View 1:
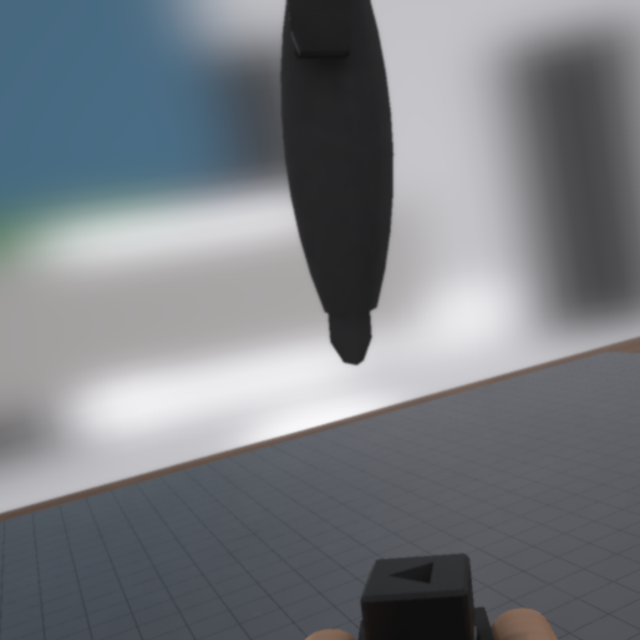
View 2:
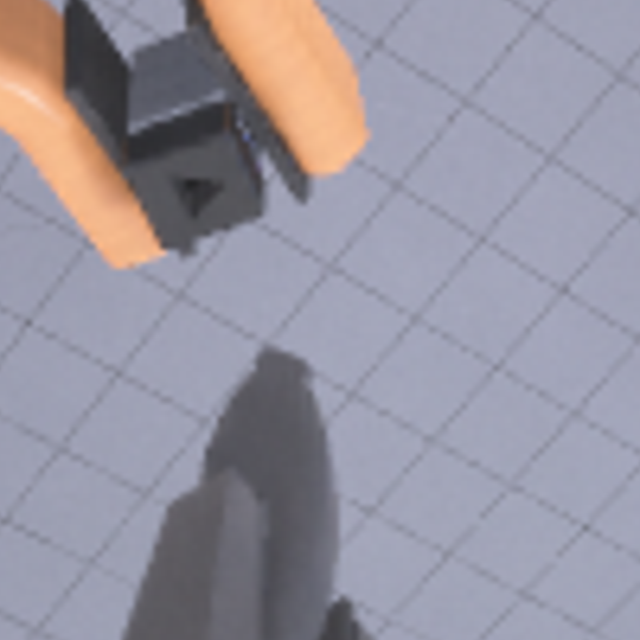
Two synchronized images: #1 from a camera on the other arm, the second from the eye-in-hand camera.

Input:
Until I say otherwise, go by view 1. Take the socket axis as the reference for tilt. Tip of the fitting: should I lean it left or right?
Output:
Right.

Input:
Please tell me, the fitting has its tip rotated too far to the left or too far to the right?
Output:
Too far to the left.

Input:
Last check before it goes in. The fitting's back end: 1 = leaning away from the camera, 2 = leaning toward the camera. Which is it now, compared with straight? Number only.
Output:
2

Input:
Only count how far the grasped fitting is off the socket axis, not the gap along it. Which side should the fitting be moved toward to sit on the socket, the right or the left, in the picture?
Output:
right

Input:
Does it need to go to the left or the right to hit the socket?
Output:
right

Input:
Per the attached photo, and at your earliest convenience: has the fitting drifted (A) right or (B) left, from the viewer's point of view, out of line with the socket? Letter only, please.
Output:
B

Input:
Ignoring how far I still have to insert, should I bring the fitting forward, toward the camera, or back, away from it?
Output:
I should bring it forward.

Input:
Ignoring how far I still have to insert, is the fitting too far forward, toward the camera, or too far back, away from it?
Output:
It's too far back.

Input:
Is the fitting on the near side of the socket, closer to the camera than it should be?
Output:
No
